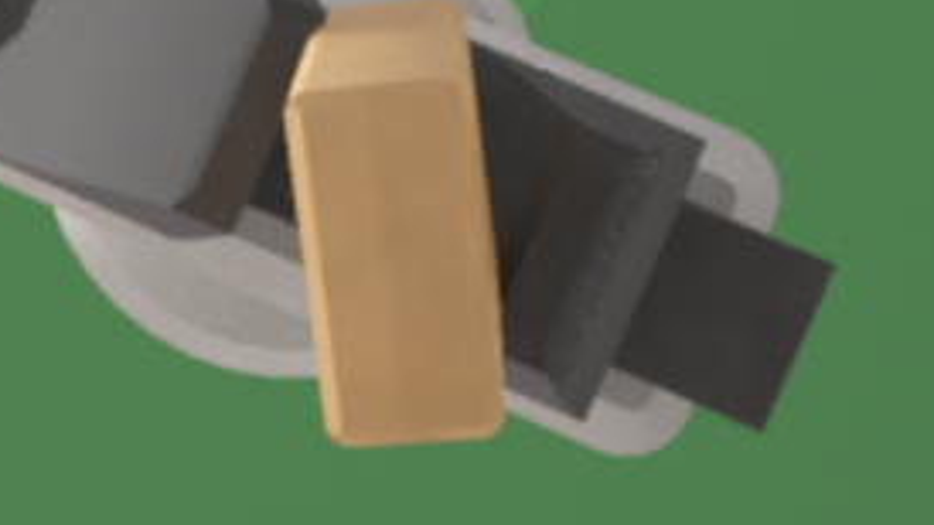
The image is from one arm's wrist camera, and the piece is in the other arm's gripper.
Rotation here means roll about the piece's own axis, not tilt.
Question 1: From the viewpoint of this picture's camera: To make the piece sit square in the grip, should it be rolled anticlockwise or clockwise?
Clockwise
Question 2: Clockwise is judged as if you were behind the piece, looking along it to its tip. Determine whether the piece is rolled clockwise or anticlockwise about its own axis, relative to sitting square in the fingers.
Clockwise
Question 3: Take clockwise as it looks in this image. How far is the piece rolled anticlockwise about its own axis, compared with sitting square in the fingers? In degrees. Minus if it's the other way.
31
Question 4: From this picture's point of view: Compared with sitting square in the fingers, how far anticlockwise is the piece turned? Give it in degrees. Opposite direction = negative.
31
